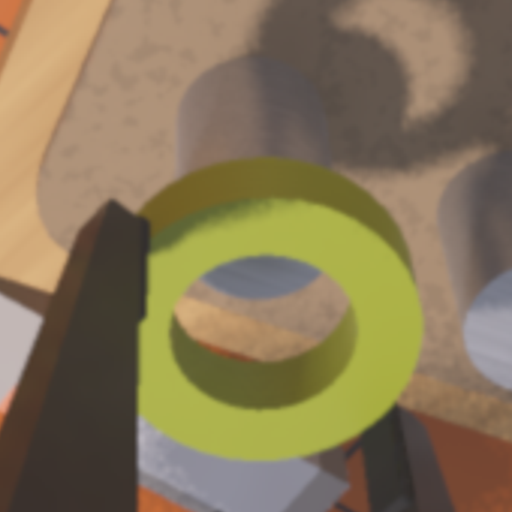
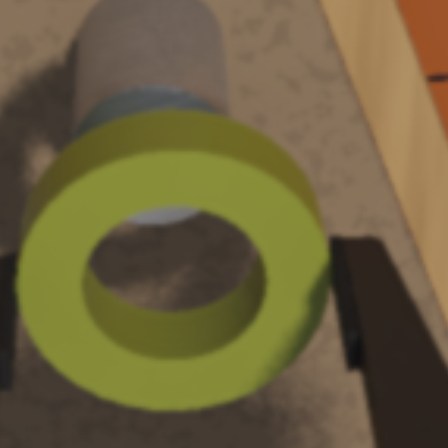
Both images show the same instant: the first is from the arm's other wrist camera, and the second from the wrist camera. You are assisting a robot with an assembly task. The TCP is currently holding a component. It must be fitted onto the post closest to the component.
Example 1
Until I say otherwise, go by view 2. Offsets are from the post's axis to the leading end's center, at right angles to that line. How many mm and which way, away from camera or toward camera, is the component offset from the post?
1.3 mm away from the camera.
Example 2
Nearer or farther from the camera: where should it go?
nearer
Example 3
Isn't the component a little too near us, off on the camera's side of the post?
No
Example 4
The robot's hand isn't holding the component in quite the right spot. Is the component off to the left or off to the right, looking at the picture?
It's off to the right.
